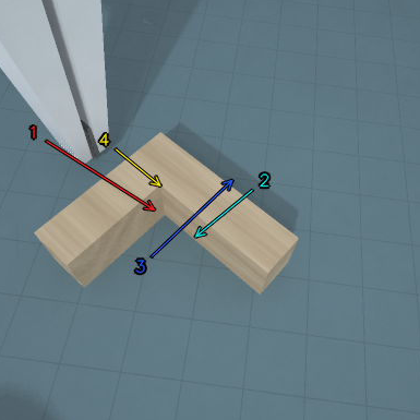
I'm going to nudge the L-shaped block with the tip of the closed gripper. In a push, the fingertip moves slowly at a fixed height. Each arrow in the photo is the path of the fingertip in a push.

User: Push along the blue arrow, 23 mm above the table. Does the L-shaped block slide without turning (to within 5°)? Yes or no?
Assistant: No
